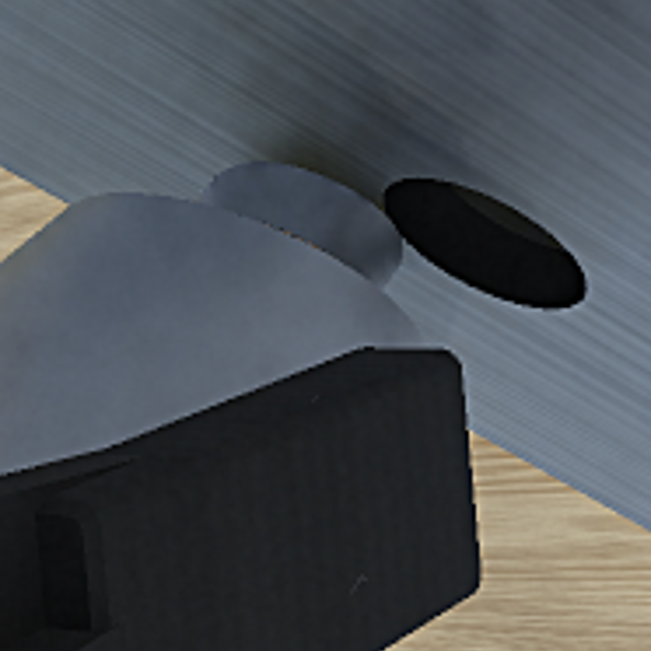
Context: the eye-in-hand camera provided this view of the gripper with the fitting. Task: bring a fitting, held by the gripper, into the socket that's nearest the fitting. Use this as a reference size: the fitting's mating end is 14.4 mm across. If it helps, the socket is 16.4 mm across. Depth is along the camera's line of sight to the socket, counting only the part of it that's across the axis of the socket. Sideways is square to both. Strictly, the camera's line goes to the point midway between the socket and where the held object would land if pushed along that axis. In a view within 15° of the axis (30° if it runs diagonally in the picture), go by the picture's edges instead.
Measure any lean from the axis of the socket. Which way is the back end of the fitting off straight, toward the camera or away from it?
Toward the camera, by 3.7°.

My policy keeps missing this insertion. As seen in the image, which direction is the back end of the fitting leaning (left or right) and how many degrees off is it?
Right, 4.1 degrees

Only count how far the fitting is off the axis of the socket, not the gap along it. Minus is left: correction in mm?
11 mm

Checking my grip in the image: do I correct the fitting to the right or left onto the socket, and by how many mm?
Right, 11 mm
